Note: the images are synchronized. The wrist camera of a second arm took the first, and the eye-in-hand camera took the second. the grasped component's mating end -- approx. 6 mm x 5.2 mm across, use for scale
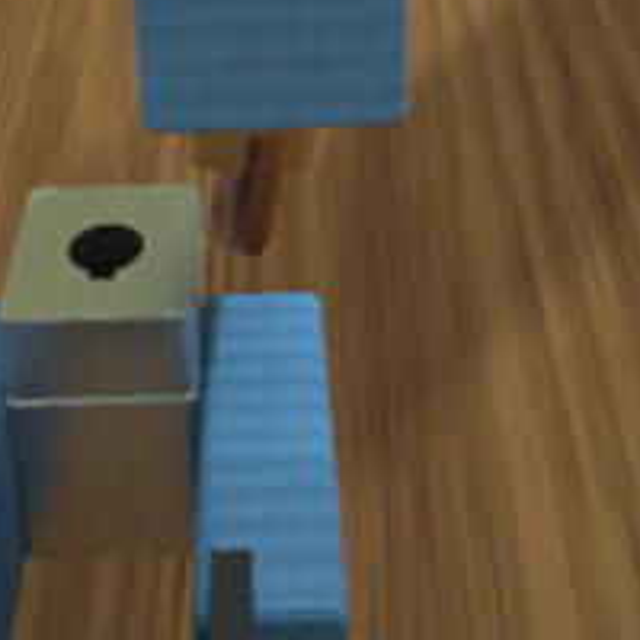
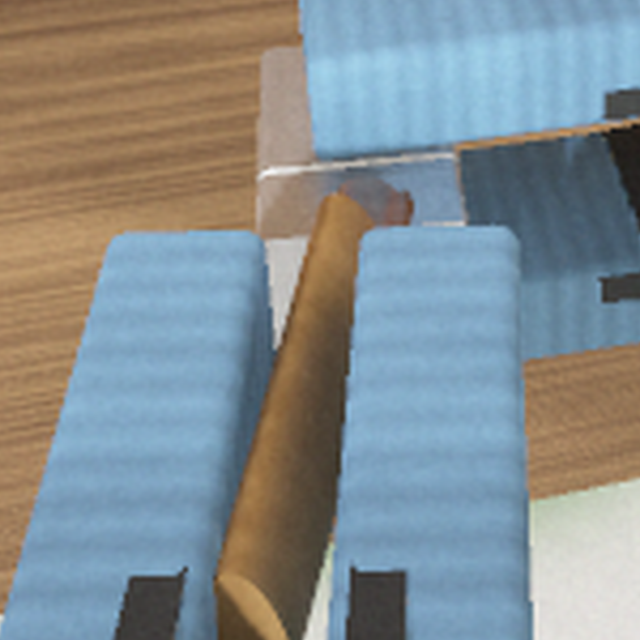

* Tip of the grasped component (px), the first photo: (239, 236)
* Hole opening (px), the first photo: (106, 247)
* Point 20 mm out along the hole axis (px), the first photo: (88, 18)
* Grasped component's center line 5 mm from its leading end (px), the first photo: (249, 175)
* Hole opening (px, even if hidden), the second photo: (367, 304)
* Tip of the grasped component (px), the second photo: (368, 206)
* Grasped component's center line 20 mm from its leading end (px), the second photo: (317, 392)
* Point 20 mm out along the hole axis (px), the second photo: (381, 539)
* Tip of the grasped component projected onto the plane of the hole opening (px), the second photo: (367, 195)
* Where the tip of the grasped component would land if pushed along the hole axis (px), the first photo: (239, 248)

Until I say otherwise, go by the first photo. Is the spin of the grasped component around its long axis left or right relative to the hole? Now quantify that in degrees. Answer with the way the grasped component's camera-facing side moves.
16° right

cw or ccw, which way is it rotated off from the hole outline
ccw

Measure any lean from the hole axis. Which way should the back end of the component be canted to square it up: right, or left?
It should be canted left.

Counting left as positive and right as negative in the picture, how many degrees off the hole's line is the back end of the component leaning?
-11°

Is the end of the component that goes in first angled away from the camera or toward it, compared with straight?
toward

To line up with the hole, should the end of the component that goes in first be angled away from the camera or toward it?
away

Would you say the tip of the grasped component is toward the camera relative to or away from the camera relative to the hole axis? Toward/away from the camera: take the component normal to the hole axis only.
Toward

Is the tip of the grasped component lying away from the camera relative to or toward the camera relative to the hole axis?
Toward
